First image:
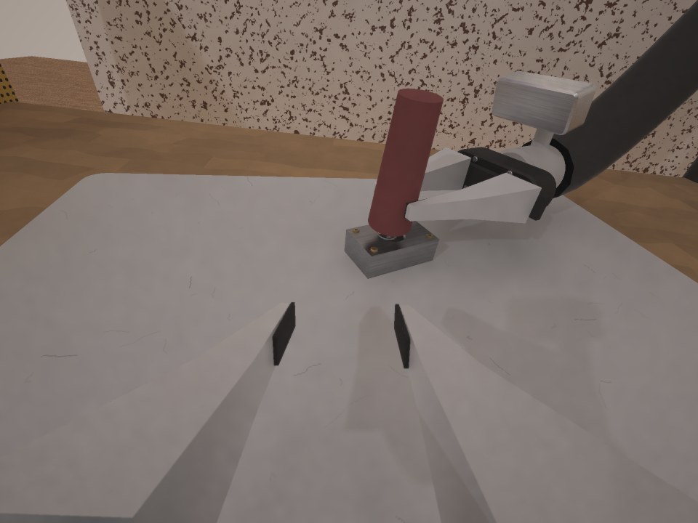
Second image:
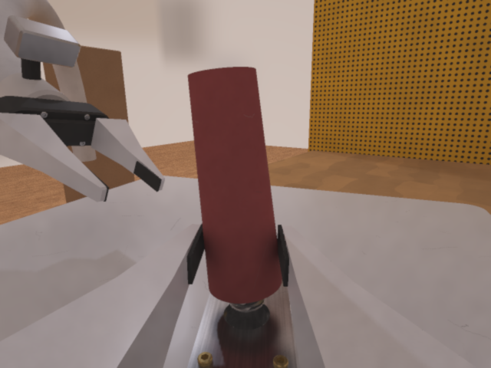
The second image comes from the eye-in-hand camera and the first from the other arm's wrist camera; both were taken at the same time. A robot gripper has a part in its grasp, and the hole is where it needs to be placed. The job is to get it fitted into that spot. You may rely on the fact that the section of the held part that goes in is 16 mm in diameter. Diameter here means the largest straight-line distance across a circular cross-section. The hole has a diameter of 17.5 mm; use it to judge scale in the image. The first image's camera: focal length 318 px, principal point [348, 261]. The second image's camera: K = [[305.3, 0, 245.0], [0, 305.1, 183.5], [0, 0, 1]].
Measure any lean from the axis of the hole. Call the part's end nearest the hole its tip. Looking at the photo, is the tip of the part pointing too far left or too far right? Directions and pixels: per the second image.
It's pointing too far right.
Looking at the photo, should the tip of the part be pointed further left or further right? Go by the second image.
It should be pointed further left.
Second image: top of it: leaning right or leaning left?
left
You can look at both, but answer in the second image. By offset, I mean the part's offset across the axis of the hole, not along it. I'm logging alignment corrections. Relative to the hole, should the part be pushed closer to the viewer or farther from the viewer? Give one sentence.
It should be pushed closer to the viewer.
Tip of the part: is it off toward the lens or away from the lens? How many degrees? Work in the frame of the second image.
Toward the lens, 1.5°
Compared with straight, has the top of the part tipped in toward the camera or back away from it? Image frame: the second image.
It has tipped 1.5 degrees back away from the camera.
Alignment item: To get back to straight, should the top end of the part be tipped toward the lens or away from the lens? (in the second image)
The top end should be tipped 1.5° toward the lens.
